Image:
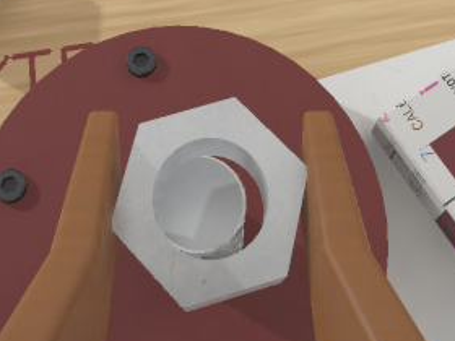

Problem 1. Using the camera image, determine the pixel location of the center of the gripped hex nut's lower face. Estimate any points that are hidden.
[210, 210]
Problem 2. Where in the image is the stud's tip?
[198, 202]
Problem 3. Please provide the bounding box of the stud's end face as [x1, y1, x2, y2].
[153, 157, 242, 249]
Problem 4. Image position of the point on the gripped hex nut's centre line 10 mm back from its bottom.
[210, 200]
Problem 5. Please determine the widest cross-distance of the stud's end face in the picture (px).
93 px
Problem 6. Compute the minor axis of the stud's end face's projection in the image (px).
89 px
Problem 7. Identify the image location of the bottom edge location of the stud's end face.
[197, 250]
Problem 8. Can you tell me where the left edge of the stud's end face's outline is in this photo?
[153, 202]
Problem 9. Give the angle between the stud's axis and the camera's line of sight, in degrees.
12 deg
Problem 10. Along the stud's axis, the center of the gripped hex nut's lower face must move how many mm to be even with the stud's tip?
Hard to tell when looking along the axis: probably 0 to 11 mm. A look from the side would settle it.
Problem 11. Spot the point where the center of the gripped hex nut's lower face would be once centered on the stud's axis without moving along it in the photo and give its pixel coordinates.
[197, 195]
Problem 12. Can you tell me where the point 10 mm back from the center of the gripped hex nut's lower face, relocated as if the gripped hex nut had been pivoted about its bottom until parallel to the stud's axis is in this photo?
[209, 196]
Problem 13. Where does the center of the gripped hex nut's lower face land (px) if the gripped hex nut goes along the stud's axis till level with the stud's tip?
[210, 216]
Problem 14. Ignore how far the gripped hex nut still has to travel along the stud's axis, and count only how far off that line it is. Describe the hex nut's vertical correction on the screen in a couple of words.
Move it up
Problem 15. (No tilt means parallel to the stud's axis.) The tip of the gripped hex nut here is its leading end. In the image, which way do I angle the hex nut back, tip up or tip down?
Tip down
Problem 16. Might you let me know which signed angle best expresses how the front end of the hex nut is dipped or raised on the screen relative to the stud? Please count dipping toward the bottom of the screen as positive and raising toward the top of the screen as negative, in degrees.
-4°
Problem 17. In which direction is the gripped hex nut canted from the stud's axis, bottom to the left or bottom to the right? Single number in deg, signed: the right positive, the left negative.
-1
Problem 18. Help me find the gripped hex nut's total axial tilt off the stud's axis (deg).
4 deg
